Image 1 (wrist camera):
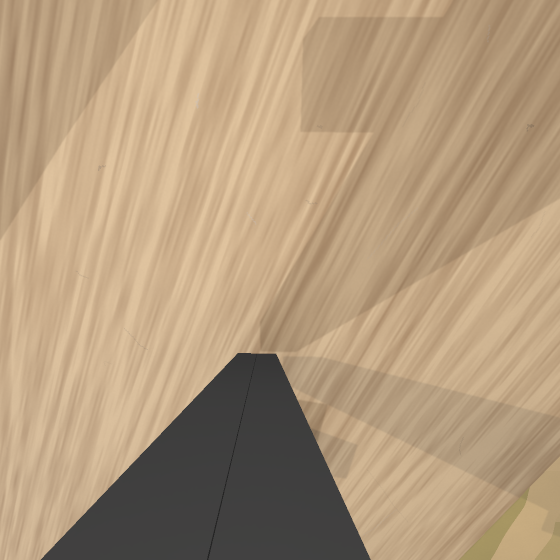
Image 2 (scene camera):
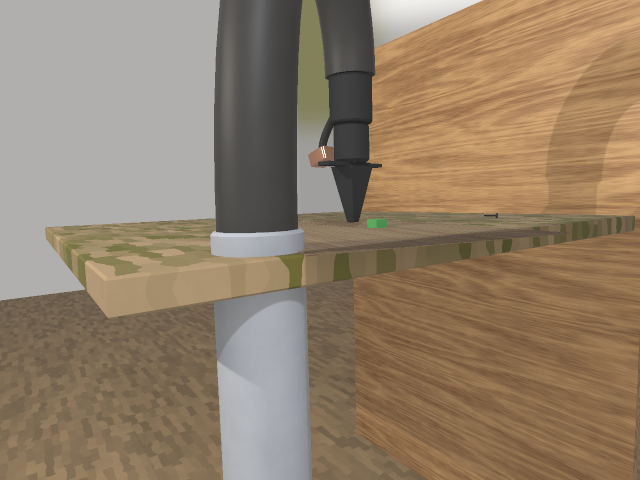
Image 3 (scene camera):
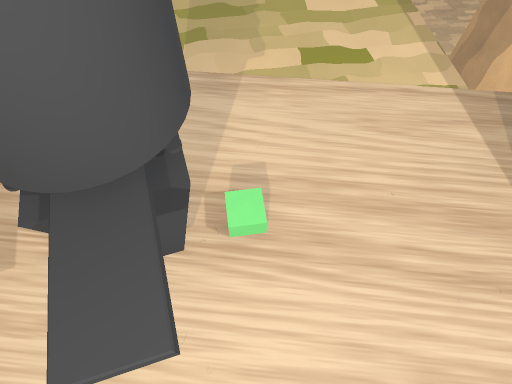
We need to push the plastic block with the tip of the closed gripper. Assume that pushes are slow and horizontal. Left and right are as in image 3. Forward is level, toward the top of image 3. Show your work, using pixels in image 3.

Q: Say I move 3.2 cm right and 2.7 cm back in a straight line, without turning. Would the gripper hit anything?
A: Path of the gripper's tip: [169, 242] to [227, 293]
Height above the table: 0.8 cm to 0.8 cm
Nothing is in the way.
Answer: No
